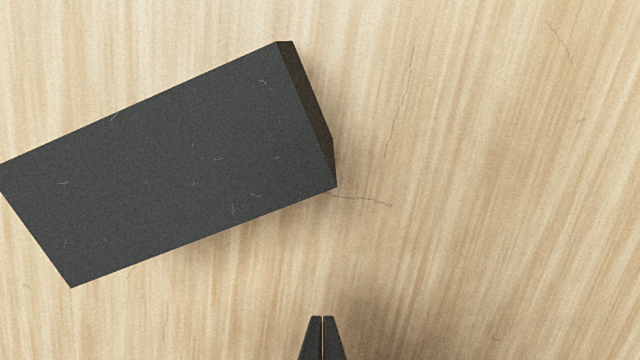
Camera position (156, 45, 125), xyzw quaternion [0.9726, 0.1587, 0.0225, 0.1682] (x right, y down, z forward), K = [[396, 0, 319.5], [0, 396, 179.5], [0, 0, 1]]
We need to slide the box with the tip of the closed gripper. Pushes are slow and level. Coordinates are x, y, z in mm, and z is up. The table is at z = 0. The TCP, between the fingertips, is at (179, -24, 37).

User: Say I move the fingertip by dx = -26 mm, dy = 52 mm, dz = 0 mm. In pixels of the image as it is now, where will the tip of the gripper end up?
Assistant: (288, 109)

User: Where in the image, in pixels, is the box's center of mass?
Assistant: (193, 151)

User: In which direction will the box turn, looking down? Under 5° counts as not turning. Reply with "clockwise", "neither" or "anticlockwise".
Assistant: anticlockwise

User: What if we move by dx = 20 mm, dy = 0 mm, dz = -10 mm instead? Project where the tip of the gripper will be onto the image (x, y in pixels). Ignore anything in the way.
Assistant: (386, 319)

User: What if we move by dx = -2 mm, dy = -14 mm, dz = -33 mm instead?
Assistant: (305, 289)
